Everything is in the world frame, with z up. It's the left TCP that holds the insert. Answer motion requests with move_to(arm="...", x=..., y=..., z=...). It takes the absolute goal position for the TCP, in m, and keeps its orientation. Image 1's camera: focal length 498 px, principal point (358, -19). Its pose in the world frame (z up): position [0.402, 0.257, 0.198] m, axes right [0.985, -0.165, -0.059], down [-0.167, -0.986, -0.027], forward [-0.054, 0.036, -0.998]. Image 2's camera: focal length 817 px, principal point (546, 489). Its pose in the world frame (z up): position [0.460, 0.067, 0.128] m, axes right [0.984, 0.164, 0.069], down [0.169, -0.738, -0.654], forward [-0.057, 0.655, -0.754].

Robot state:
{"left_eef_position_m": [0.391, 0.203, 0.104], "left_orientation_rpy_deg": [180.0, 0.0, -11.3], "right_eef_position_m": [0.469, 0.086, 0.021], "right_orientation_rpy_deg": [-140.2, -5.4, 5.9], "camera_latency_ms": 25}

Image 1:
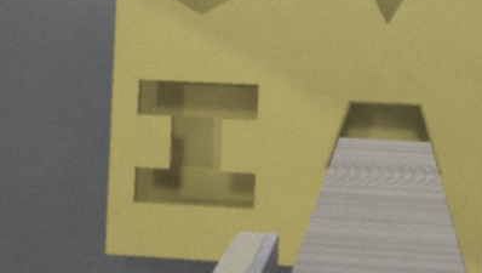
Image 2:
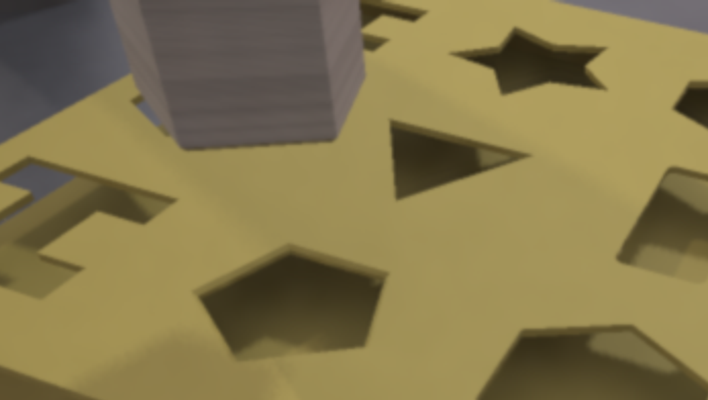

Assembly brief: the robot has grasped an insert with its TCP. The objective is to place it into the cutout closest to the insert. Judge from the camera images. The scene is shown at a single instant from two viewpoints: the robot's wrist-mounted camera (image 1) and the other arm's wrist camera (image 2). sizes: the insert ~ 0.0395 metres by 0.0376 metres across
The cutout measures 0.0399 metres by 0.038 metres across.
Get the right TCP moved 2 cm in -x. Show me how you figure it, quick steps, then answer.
Now at [0.469, 0.086, 0.021]
Move by [-0.020, 0.000, 0.000]
x: 0.469 - 0.020 = 0.449
y: 0.086 + 0.000 = 0.086
z: 0.021 + 0.000 = 0.021
=> move_to(arm="right", x=0.449, y=0.086, z=0.021)
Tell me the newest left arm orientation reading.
[180.0, 0.0, -11.3]
